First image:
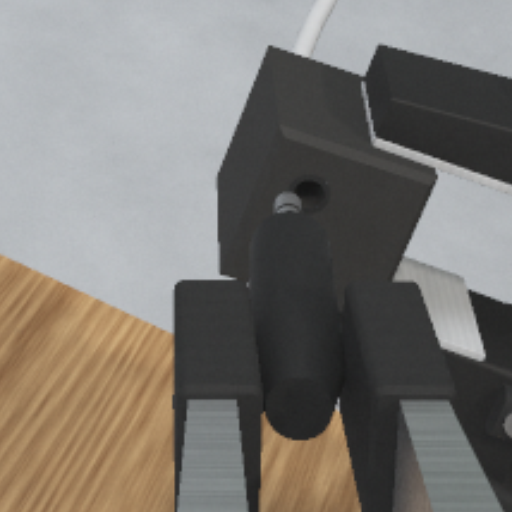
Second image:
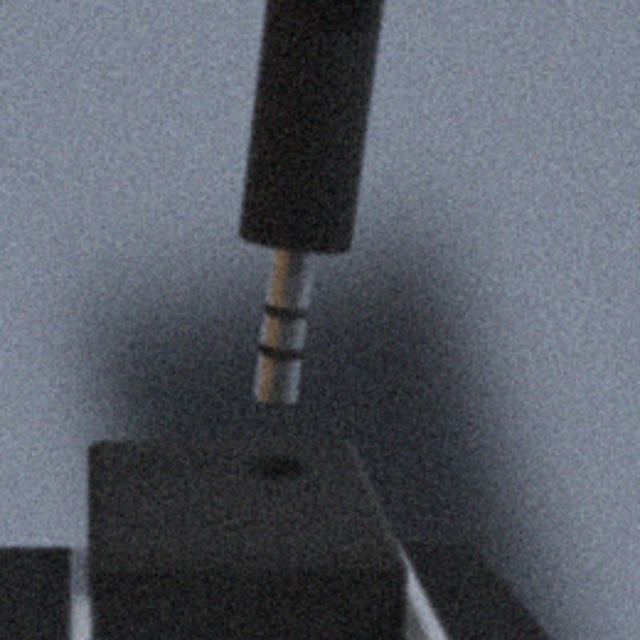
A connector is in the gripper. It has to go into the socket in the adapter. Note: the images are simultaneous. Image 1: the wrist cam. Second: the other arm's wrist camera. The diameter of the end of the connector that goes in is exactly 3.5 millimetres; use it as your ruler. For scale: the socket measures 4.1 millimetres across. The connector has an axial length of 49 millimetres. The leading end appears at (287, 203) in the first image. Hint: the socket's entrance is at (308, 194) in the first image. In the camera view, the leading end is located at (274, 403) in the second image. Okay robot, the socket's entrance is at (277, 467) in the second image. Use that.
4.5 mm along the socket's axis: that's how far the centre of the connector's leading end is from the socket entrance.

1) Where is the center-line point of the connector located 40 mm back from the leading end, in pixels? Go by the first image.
(296, 361)

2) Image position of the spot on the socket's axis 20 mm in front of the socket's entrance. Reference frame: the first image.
(322, 279)

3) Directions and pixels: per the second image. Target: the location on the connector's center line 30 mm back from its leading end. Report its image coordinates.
(318, 50)

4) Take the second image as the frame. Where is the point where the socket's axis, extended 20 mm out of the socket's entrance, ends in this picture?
(283, 237)

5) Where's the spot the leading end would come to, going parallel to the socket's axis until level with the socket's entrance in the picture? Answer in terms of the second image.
(272, 451)

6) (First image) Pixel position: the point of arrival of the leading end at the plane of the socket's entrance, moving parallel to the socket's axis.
(285, 186)

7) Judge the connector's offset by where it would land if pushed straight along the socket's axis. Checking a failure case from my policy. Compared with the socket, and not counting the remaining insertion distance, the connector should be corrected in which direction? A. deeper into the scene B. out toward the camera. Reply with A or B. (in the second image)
B

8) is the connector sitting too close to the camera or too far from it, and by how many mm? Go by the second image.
too far from the camera, 3 mm

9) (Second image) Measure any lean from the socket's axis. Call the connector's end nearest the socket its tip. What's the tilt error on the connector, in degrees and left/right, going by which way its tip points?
5° left

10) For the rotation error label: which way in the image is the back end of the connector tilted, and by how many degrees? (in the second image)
Right, 5°

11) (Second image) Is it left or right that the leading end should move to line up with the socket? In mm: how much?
0 mm

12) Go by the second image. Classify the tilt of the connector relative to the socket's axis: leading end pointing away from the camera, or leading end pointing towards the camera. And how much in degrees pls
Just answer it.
Towards, 6°

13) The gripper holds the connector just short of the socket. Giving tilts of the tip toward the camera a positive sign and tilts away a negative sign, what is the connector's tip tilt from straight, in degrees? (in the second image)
+6°

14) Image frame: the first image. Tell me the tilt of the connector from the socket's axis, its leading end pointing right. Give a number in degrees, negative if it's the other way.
1
